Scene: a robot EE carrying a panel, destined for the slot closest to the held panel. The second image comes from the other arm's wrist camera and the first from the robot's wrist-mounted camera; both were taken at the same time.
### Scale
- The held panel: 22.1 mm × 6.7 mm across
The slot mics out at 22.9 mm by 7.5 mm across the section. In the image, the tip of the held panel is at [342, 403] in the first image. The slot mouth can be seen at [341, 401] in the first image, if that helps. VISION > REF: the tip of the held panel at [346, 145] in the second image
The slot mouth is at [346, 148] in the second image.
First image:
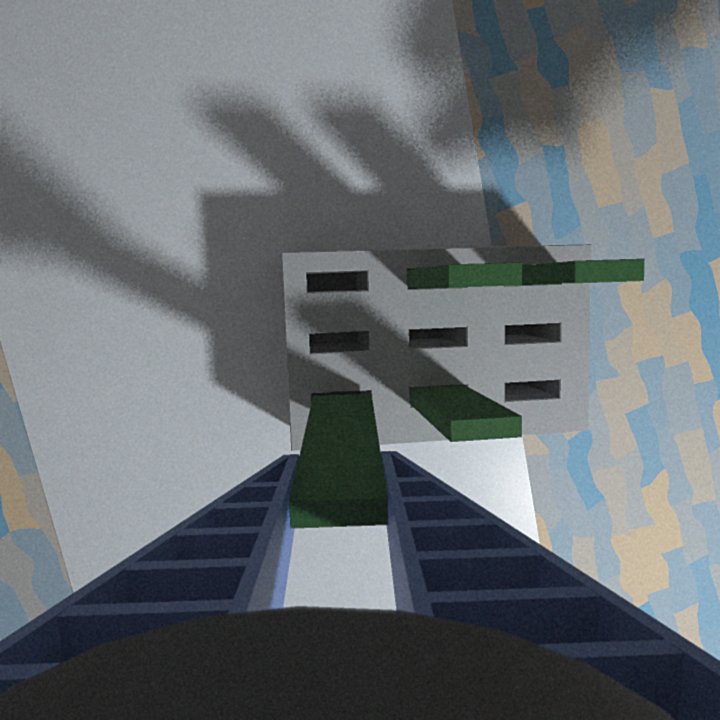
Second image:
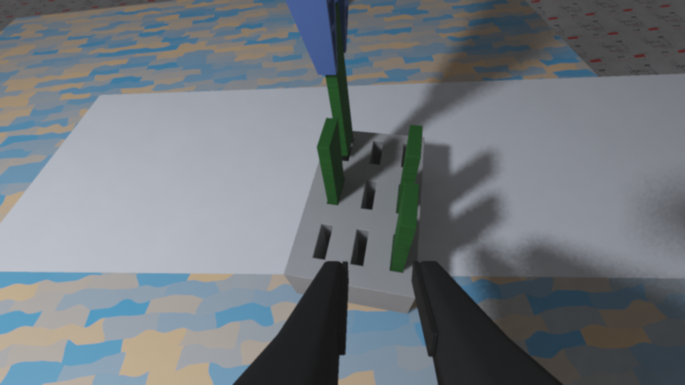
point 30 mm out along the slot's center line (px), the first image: [350, 418]
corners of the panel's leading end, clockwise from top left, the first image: [312, 395], [371, 393], [372, 410], [313, 412]
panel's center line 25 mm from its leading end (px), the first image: [341, 423]
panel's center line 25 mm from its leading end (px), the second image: [342, 117]
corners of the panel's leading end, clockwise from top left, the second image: [344, 136], [353, 136], [347, 156], [338, 155]
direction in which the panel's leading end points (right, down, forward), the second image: [0.12, 0.65, 0.75]
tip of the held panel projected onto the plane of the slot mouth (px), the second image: [346, 148]
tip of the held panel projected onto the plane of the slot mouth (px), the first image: [341, 401]
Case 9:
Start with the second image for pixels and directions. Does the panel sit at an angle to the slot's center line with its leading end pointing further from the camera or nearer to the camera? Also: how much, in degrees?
7 deg nearer
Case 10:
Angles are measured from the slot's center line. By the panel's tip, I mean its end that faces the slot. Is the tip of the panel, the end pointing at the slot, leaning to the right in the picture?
Yes
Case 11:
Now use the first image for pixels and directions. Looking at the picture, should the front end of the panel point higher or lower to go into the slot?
lower
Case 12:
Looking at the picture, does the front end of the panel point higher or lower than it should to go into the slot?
higher
